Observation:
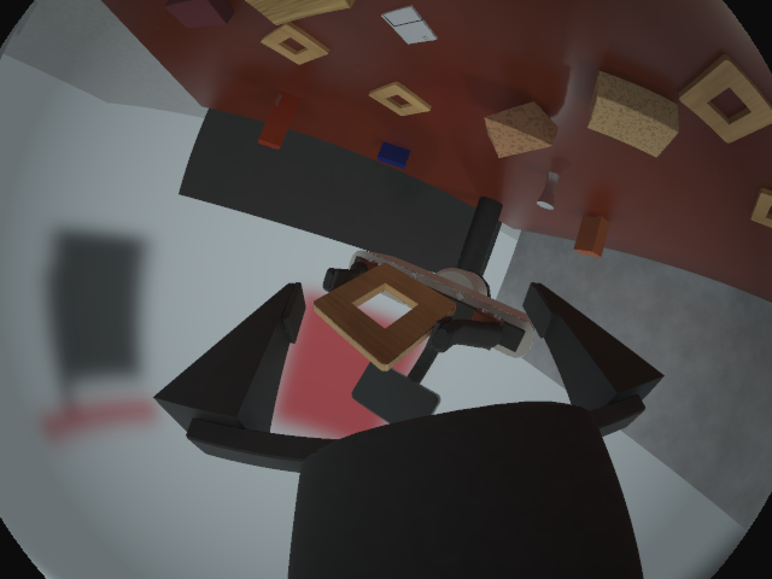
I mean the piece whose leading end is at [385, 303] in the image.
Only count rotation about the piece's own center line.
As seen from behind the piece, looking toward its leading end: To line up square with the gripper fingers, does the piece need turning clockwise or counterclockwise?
clockwise
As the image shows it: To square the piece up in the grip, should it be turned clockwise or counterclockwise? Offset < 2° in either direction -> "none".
counterclockwise
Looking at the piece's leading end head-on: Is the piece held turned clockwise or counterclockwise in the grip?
clockwise
